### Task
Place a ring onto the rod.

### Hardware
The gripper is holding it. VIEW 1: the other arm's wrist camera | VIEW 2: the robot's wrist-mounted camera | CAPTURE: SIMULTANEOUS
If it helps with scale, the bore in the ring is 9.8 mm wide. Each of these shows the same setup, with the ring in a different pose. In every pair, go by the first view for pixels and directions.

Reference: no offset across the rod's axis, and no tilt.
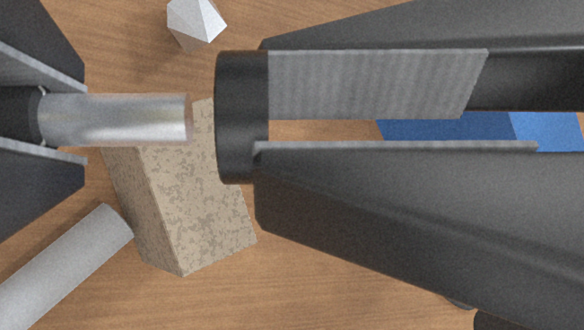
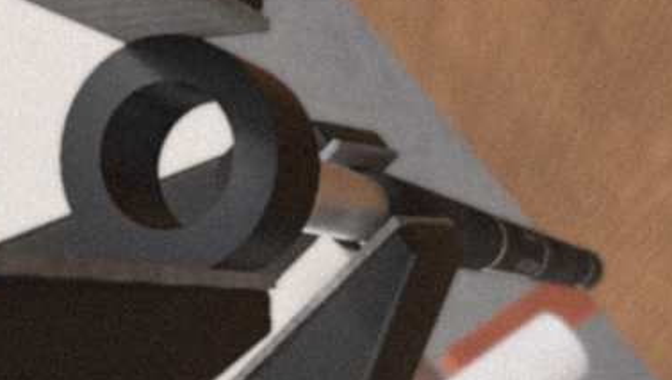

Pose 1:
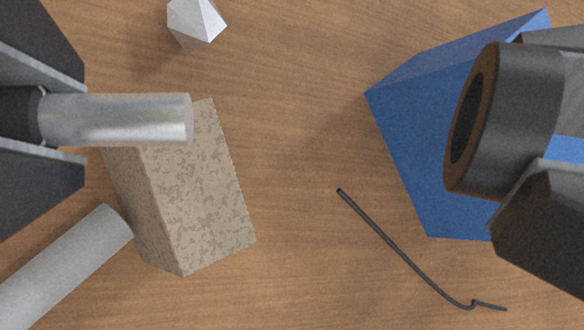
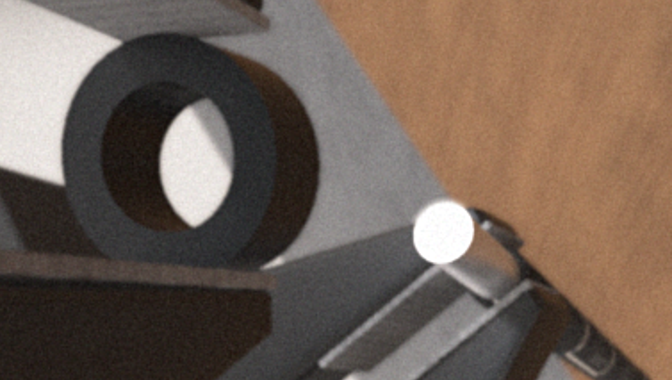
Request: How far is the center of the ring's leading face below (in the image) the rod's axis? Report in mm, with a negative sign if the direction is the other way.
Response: 0.1
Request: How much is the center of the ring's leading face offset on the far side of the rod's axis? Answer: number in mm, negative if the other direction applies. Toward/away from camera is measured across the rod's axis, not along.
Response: -6.3
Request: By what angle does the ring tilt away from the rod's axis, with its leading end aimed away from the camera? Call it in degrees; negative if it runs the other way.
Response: 12

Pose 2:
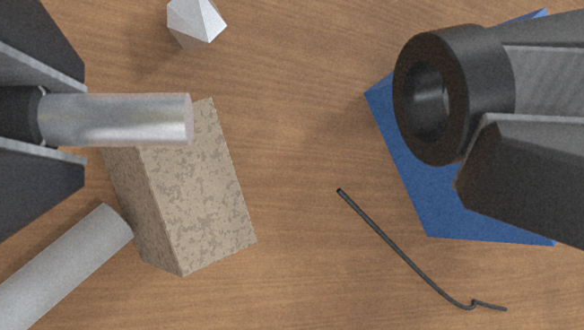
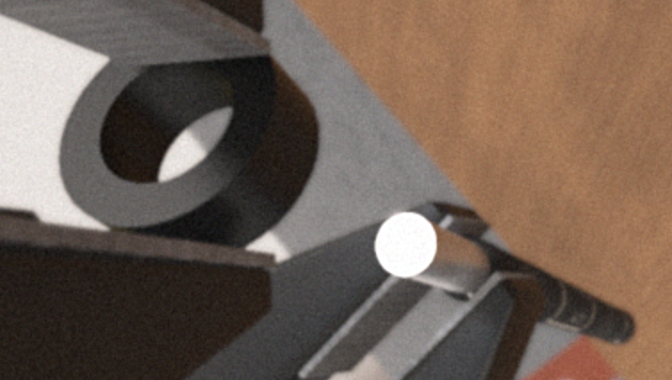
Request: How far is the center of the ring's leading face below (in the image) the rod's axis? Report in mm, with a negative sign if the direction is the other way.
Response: -1.8
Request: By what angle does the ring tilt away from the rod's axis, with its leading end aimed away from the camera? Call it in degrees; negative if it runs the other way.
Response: -13

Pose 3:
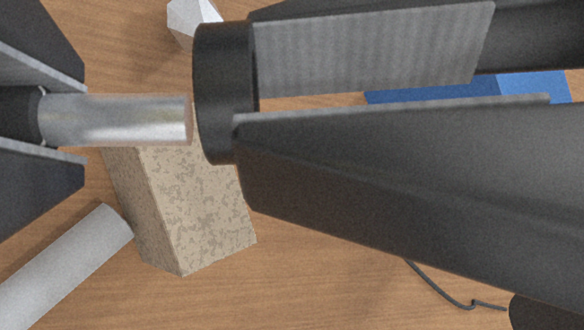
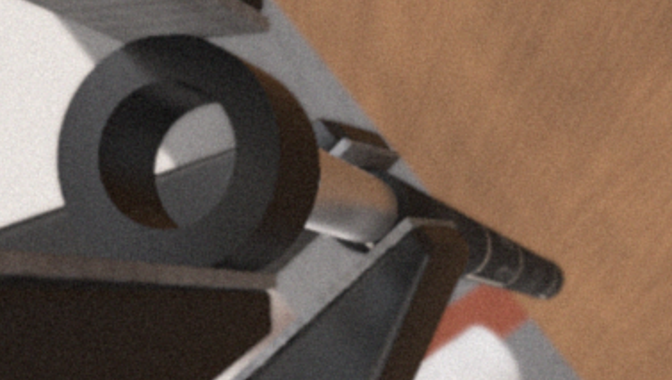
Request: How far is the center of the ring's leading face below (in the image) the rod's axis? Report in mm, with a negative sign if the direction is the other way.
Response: -2.6
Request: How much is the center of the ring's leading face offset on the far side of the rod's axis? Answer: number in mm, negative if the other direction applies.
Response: -2.1
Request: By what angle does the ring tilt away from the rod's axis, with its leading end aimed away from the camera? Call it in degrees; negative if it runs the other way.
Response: 2
